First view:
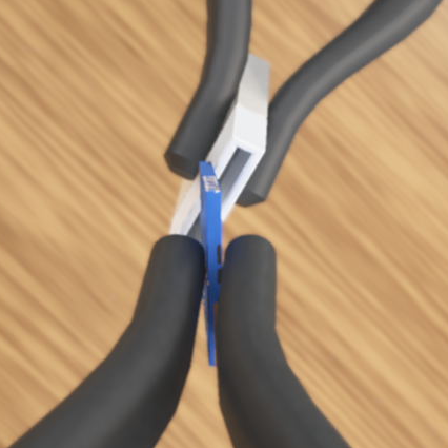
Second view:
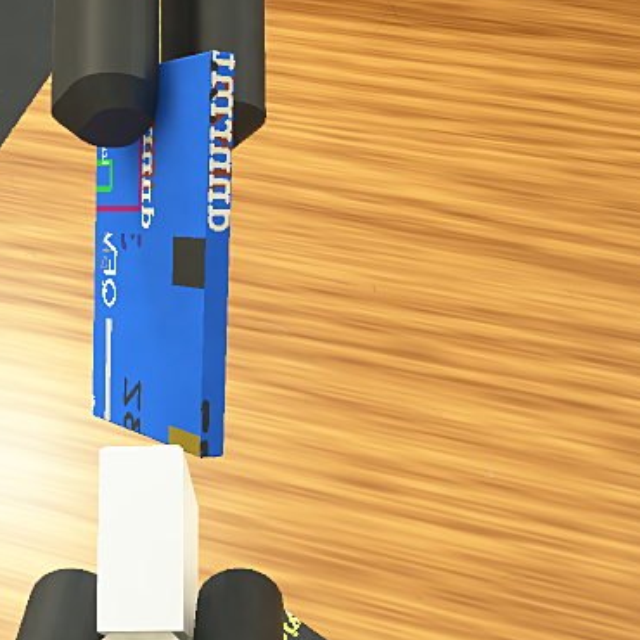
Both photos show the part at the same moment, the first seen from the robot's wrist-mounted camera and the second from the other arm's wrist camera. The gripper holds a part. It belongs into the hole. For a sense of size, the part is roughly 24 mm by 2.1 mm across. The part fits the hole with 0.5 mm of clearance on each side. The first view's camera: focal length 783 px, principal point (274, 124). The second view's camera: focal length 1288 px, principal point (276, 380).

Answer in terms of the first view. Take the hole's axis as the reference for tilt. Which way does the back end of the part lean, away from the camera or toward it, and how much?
Toward the camera, 21 degrees.

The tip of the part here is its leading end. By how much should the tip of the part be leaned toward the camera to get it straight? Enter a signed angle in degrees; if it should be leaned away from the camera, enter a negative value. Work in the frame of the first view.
21°

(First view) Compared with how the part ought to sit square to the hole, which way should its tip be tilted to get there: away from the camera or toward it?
Toward it

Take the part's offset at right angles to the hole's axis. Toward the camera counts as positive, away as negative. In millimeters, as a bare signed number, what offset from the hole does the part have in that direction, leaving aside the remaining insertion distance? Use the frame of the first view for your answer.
-2.3

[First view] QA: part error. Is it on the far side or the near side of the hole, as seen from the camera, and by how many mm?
Far side, 2.3 mm

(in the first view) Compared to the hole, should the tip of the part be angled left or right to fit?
Right.

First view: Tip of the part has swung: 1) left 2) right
1

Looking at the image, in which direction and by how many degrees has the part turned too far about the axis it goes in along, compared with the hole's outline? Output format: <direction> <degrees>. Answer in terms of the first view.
counterclockwise 28
